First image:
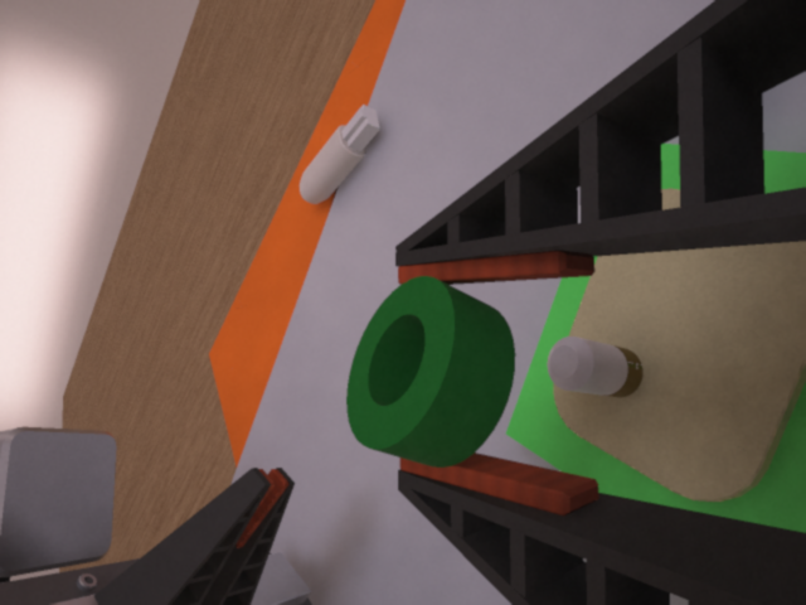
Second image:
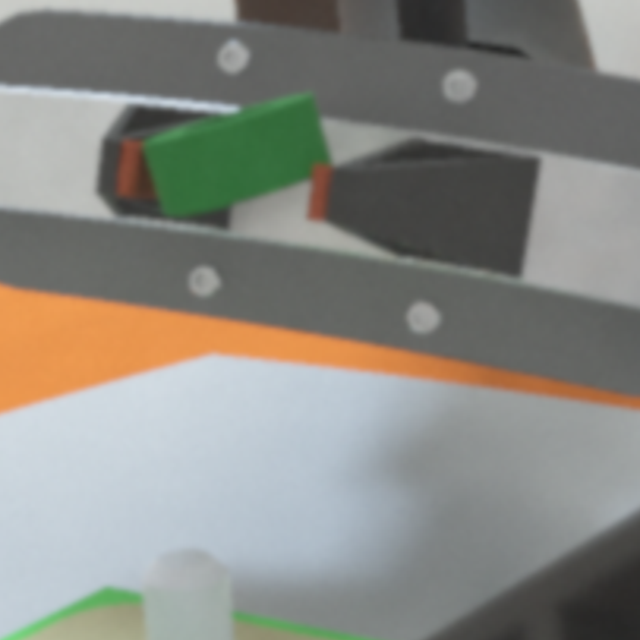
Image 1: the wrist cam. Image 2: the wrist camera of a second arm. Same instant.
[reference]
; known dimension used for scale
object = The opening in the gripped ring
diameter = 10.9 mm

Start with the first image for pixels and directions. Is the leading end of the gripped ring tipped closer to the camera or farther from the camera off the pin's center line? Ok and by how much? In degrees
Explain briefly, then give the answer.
If it were straight, the gripped ring would be seen about 46° from end-on
It's seen about 53° from end-on
Its back end leans 53 - 46 = 7° farther from the camera, so its leading end points closer to the camera
Final answer: Closer, 7°

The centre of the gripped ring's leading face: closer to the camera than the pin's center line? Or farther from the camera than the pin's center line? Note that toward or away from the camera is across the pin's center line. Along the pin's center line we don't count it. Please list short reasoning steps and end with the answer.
The first image: leading end at (455, 382), pin at (563, 362)
The second image: leading end at (249, 190), pin at (183, 557)
Let g be the gap along the axis, d the offset away from the first image's camera, and s the offset downward in the first image
s ≈ 5.4 mm
In the first image it looks 12.0 mm out along the axis: 0.59 g + 0.81 d - 0.03 s = 12.0
In the second image it looks 42.3 mm out along the axis: 0.95 g - 0.3 d - 0.14 s = 42.3
Solving: g = 40.7 mm, d = -14.6 mm
Final answer: Closer

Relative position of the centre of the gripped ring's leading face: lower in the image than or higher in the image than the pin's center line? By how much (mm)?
Lower, 5.4 mm

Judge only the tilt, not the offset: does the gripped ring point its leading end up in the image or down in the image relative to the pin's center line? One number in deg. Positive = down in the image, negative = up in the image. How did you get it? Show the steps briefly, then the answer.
Leading end at (455, 382)
10 mm back along its center line: (387, 356)
If it were straight, that would be at (389, 374)
The difference has a component of 17.5 px up in the image
At about 9.04 px/mm, that's 17.5 / 9.04 = 1.9 mm
Its back end leans asin(1.9 / 10) = 11° that way, so its leading end points down in the image
Final answer: 11
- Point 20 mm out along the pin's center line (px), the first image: (489, 348)
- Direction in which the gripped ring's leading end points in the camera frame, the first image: [0.80, 0.36, 0.48]
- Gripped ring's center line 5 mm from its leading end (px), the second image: (237, 149)
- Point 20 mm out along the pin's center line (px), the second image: (169, 389)
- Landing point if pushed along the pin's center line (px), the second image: (270, 520)
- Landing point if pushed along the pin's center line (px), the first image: (634, 404)

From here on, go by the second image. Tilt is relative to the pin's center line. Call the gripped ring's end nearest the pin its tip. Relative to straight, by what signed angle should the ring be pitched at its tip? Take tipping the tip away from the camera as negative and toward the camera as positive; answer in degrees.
+2°

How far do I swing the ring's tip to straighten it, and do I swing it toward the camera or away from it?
2°, toward the camera

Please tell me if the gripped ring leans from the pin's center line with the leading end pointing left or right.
Right

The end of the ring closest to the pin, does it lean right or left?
It leans right.
